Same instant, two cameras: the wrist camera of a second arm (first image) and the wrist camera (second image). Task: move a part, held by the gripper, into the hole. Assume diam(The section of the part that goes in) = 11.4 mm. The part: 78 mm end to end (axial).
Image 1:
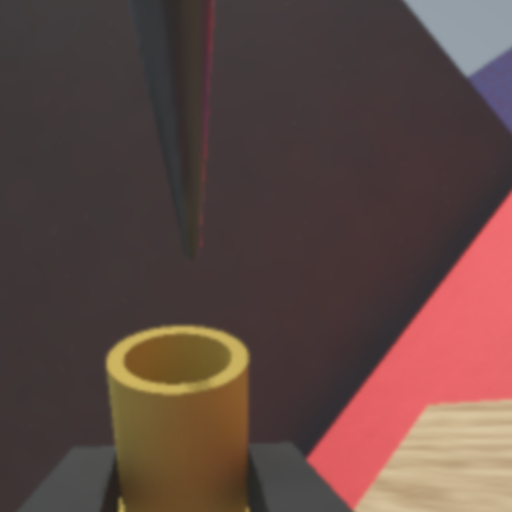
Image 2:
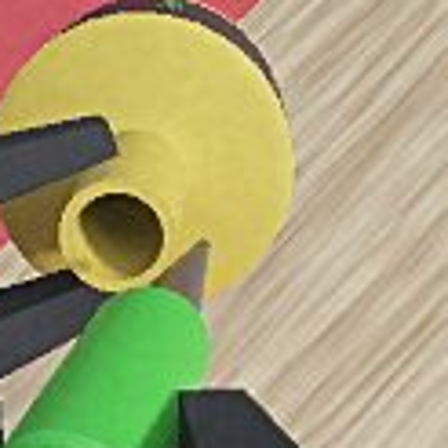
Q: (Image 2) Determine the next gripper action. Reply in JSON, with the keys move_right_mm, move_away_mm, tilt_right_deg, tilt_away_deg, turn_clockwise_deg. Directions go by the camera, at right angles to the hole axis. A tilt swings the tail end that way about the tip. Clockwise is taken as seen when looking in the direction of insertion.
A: {"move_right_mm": -13.9, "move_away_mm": 4.7, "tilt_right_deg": 8, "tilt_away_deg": -2, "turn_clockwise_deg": 0}
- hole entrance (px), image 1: (177, 357)
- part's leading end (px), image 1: (192, 255)
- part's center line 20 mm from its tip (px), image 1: (181, 122)
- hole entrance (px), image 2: (118, 236)
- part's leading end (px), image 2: (203, 245)
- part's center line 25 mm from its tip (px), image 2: (172, 302)
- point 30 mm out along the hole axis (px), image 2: (97, 301)
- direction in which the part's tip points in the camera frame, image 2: [0.23, -0.37, 0.90]
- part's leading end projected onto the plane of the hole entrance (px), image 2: (204, 227)
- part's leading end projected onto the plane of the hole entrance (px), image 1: (194, 314)
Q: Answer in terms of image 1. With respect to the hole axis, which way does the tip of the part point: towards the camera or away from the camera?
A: away
